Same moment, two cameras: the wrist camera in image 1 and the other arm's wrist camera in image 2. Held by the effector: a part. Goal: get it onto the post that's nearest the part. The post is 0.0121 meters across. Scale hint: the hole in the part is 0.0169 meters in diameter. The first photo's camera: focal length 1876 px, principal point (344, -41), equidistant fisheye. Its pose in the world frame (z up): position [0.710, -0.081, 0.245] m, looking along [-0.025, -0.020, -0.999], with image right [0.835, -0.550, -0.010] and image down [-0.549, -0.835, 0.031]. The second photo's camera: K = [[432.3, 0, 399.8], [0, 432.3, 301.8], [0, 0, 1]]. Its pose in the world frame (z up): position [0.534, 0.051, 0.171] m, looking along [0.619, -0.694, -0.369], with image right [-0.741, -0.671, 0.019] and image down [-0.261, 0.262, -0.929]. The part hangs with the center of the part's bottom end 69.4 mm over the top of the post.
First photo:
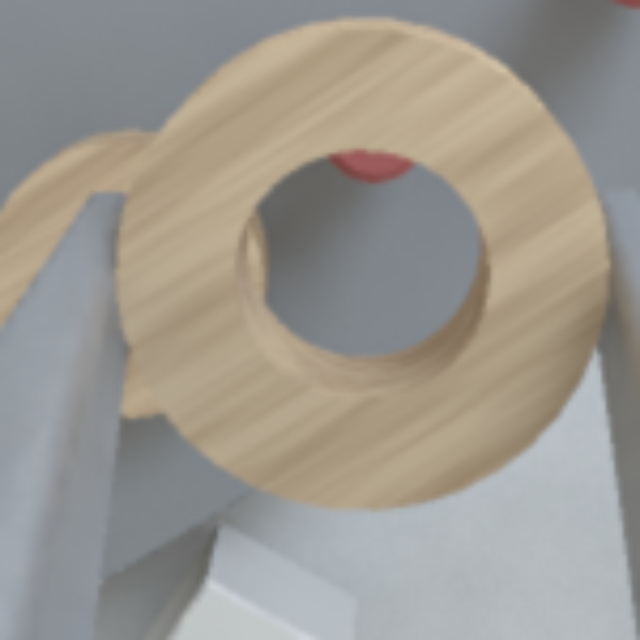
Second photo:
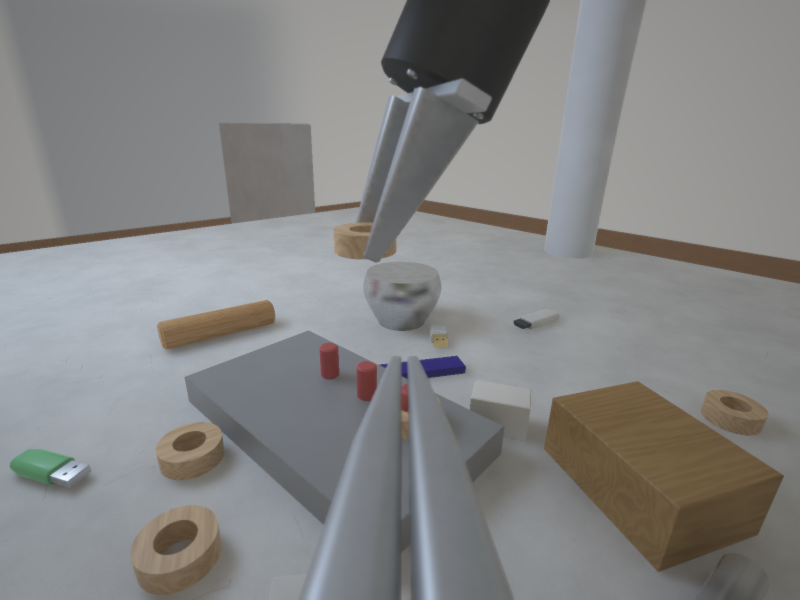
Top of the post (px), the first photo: (374, 129)
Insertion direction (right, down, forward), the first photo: [0.01, -0.03, 1.00]
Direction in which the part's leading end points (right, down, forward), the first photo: [0.01, -0.03, 1.00]
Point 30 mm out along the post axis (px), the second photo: (366, 318)
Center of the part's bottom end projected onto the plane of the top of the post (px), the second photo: (366, 366)
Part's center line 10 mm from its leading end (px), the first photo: (362, 270)
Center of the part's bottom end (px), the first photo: (363, 243)
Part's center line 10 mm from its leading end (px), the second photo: (365, 232)
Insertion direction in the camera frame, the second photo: [-0.02, 0.93, 0.37]
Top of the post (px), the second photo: (366, 365)
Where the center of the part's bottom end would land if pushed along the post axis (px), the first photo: (363, 128)
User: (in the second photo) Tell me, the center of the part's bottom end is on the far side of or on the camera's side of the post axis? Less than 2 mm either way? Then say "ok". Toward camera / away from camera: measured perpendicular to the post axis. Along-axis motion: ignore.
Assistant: ok
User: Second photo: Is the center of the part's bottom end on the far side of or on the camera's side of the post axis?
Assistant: Camera's side
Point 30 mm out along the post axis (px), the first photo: (376, 168)
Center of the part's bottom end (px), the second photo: (365, 251)
